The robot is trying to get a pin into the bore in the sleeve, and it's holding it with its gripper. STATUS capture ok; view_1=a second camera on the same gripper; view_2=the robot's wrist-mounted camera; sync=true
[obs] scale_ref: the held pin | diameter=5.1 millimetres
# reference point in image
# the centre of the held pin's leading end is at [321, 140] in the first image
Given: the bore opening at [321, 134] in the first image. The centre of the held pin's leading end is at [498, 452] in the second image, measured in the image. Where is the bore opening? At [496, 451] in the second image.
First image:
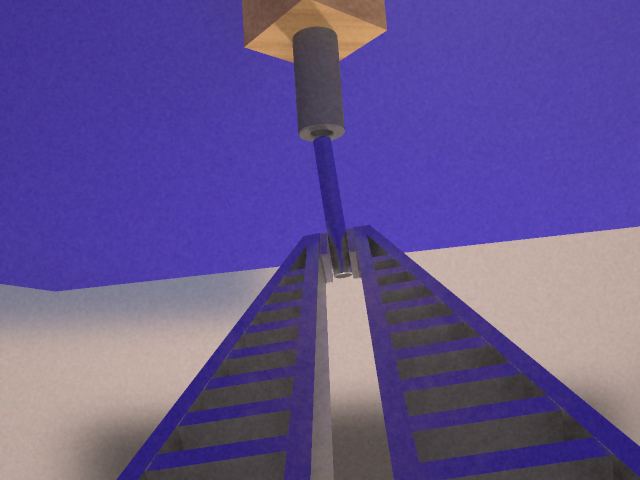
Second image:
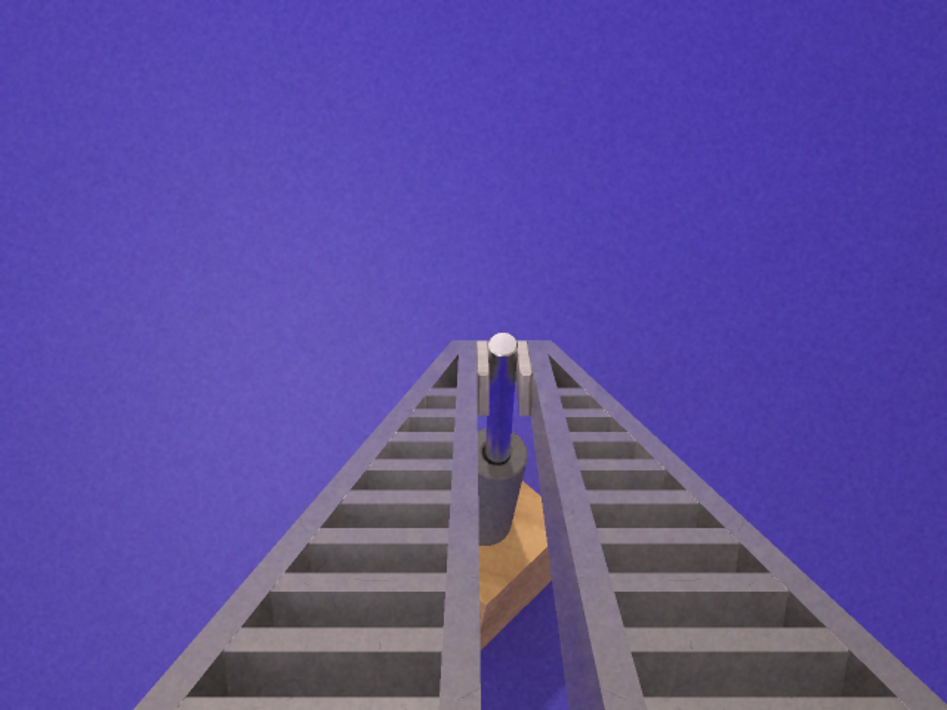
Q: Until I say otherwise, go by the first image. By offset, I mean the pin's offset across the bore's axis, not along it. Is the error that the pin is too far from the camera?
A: No
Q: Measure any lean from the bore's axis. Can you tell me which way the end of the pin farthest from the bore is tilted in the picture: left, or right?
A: Right
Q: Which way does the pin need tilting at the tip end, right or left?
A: Right
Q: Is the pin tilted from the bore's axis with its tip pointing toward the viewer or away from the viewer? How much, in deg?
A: 6° away
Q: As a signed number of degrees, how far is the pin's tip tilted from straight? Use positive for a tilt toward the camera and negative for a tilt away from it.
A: -6°
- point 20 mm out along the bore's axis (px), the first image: [326, 201]
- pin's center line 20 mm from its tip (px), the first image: [332, 205]
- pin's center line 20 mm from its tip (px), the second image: [500, 402]
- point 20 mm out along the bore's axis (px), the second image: [507, 395]
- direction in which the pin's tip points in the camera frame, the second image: [0.00, 0.56, 0.83]
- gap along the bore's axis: 0.0024 m
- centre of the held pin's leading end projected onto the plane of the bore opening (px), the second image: [496, 458]
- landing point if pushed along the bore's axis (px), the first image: [321, 132]
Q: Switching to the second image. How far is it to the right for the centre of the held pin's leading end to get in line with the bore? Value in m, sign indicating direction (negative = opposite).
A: -0.0003
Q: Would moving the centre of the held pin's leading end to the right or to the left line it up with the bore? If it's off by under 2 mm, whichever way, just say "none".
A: none
